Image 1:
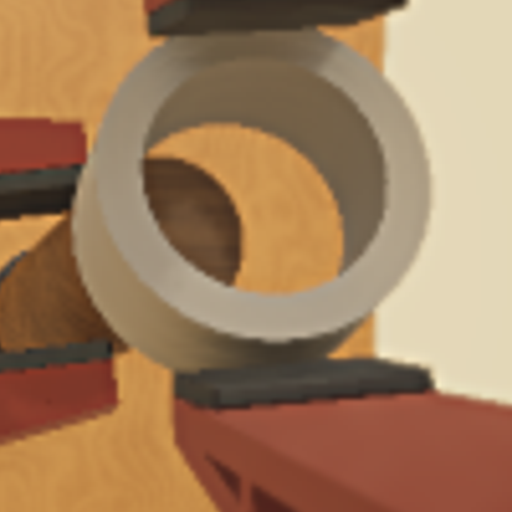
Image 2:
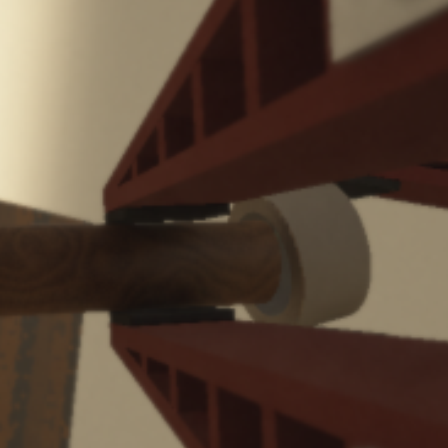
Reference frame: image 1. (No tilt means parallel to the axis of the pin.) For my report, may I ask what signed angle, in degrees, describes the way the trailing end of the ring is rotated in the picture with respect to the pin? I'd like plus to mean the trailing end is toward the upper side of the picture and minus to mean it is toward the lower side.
+11°

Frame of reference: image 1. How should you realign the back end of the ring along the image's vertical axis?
Tilt it down

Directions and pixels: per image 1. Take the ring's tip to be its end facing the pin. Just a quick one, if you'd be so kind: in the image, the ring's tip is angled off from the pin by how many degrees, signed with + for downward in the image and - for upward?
+11°

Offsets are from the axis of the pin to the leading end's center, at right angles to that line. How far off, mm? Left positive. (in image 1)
-5.4 mm

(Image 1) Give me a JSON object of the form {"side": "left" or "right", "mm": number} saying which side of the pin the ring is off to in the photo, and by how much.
{"side": "right", "mm": 5.4}
